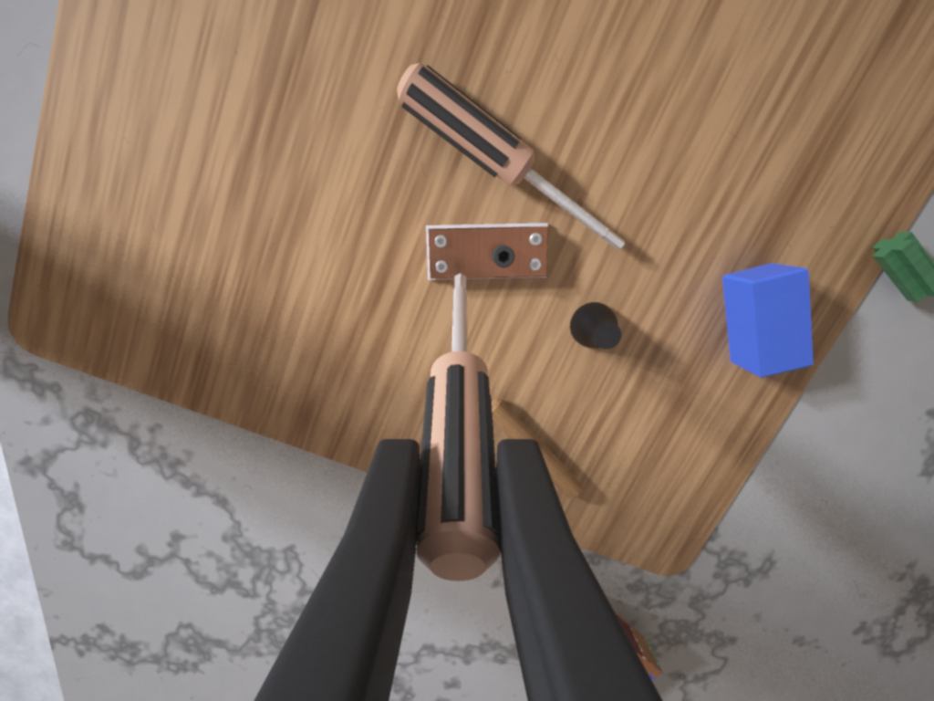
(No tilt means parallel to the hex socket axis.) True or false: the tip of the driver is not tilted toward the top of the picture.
False

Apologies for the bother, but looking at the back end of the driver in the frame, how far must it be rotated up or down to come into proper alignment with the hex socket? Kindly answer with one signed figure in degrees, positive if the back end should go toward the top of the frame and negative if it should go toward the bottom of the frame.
+22.6°

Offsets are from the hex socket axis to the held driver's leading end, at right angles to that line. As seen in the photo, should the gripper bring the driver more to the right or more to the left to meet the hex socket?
It should bring it more to the right.

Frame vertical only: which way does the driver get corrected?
Toward the top
